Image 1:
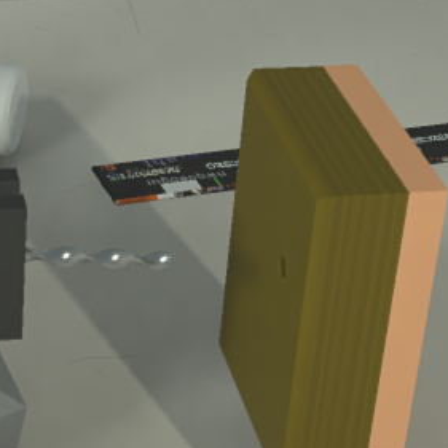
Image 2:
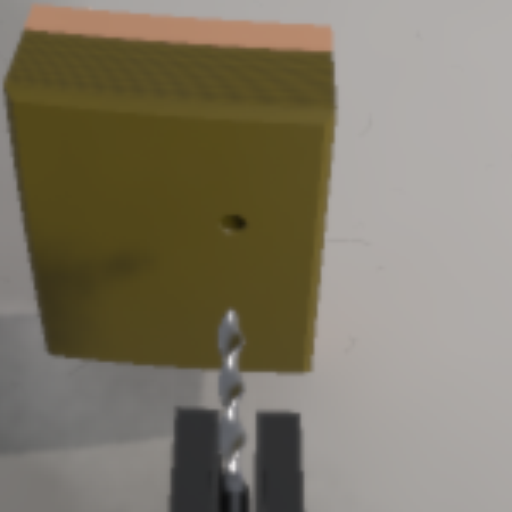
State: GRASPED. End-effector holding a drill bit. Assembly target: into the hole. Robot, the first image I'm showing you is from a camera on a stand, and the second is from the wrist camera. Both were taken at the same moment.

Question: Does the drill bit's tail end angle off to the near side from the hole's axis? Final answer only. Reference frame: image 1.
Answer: Yes
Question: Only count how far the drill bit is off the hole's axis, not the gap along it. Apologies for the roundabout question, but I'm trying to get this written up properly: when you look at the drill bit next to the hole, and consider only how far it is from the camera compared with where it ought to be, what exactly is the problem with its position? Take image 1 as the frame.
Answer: It's too close to the camera
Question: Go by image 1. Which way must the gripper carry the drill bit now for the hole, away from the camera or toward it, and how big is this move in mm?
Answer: Away from the camera, 1.7 mm.
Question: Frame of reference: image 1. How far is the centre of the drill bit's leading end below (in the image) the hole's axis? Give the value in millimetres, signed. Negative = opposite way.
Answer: -2.1
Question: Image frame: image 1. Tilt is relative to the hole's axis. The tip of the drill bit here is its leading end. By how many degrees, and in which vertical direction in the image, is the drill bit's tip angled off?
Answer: 5° down
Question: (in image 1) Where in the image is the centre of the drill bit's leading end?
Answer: (168, 260)
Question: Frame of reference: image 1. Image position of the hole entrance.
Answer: (281, 267)
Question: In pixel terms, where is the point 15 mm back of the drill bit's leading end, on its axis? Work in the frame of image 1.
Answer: (74, 256)
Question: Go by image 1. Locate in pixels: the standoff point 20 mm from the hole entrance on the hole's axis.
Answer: (158, 274)
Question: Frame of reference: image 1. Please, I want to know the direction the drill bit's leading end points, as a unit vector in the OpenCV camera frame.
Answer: [0.95, 0.08, 0.30]
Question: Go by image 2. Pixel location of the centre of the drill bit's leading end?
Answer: (230, 318)
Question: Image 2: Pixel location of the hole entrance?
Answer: (233, 224)
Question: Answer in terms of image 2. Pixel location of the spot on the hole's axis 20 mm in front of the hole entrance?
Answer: (228, 339)
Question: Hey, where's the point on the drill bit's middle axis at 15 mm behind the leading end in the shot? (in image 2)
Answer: (232, 409)
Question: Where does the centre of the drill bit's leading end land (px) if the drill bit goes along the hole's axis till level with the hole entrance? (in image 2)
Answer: (235, 211)
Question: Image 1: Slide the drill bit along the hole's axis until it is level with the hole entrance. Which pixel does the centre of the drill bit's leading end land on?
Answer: (284, 253)
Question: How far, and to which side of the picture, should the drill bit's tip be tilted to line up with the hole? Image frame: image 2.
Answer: 2° to the right
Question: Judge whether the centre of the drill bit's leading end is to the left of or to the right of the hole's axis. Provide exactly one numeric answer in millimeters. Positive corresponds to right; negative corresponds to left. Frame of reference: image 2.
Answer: +0.2
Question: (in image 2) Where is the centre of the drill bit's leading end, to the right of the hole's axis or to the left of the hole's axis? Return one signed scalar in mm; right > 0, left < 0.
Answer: +0.2
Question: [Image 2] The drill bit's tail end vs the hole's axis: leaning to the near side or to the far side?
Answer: Near side
